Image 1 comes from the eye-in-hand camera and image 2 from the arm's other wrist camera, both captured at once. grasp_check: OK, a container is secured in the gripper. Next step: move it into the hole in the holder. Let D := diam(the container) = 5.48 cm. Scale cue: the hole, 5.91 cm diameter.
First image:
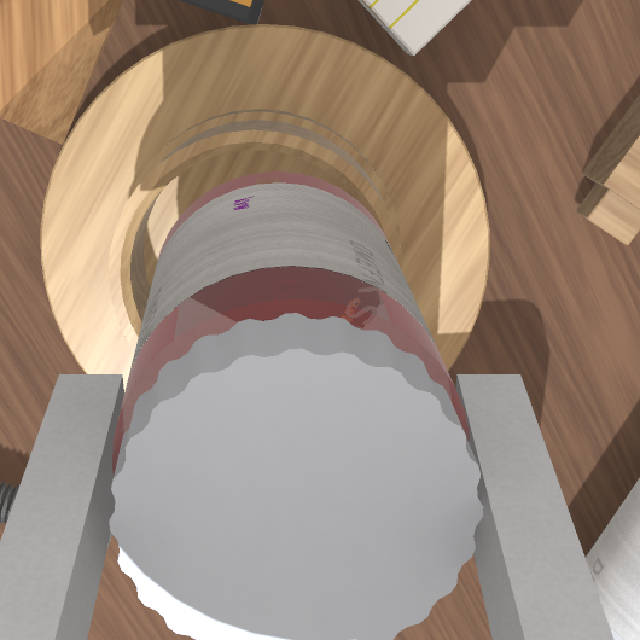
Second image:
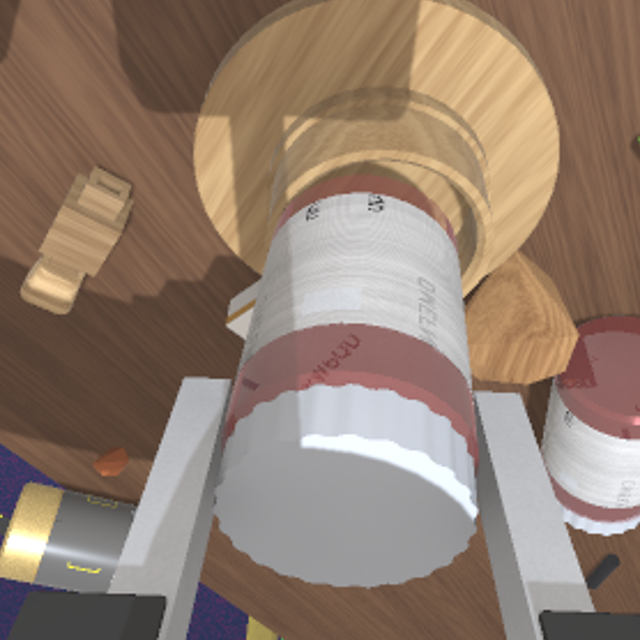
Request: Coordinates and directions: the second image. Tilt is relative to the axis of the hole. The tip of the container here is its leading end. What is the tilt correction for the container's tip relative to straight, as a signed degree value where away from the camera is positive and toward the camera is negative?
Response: -6°
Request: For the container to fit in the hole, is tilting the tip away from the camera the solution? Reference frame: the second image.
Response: No
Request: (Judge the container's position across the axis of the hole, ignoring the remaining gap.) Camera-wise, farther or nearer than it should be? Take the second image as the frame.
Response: Nearer
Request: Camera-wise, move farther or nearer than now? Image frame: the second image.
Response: Farther
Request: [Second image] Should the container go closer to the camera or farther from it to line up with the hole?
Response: Farther
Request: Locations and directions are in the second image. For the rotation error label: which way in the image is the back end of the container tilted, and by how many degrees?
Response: Left, 3°
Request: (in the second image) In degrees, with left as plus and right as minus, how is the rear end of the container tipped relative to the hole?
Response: +3°
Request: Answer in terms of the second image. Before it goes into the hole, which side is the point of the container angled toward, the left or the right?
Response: It's angled toward the right.
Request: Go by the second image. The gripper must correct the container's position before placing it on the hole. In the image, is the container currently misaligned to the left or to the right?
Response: To the left
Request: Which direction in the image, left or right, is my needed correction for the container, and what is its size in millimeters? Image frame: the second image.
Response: Right, 5 mm
